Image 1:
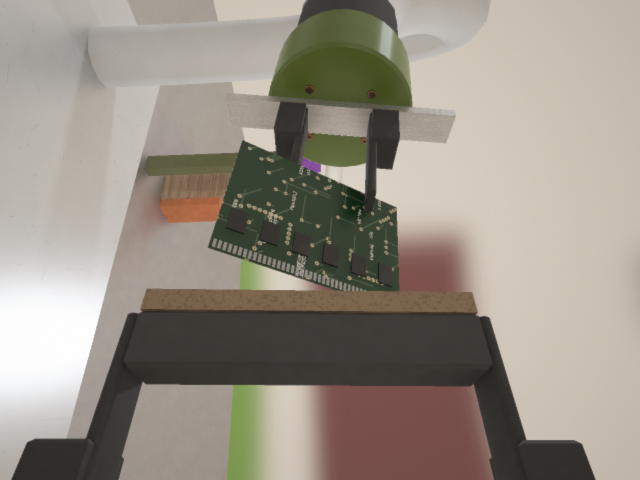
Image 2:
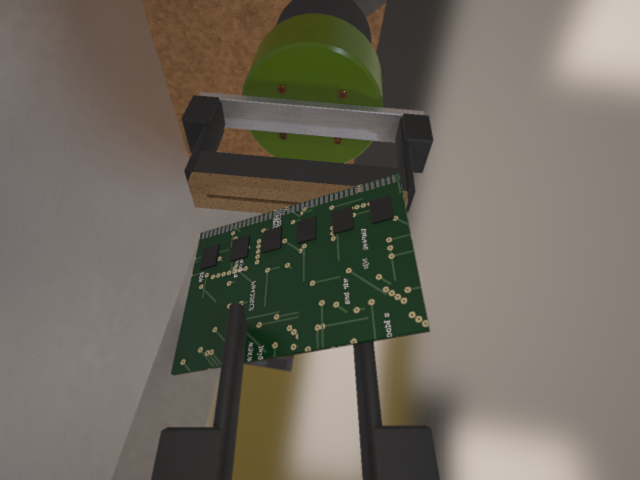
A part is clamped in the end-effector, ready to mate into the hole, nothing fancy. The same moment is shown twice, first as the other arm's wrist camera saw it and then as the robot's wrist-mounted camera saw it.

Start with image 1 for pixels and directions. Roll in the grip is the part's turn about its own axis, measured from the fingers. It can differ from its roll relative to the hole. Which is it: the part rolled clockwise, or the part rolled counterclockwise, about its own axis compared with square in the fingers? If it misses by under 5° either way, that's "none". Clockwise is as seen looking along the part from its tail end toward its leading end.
Counterclockwise

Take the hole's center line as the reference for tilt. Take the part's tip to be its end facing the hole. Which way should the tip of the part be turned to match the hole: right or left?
Right

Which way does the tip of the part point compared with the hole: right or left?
Left

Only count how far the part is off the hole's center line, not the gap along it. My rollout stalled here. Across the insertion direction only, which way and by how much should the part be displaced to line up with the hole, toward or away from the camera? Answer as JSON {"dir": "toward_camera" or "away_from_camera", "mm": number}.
{"dir": "toward_camera", "mm": 21.1}

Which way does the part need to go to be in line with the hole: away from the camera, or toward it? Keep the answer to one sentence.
It needs to go toward the camera.

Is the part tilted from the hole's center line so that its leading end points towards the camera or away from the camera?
Away

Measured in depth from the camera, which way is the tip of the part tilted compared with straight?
Away from the camera

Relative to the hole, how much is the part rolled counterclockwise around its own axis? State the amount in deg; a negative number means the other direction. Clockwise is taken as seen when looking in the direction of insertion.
25.6
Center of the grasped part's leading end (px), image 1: x=311, y=281
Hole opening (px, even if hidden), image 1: x=310, y=303
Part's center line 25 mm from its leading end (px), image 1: x=317, y=232
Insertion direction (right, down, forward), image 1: [0.00, 0.78, -0.62]
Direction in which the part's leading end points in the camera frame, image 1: [-0.09, 0.80, -0.59]
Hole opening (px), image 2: x=297, y=204
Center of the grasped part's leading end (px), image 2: x=292, y=206
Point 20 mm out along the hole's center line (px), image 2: x=292, y=237
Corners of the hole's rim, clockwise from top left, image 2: x=209, y=195, x=386, y=210, x=385, y=214, x=210, y=198
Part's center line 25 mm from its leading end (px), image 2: x=290, y=259
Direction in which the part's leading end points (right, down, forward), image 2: [-0.02, -0.80, 0.60]
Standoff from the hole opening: 21.6 mm
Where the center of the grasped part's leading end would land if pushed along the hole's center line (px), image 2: x=298, y=170
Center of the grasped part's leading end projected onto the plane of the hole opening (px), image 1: x=311, y=331
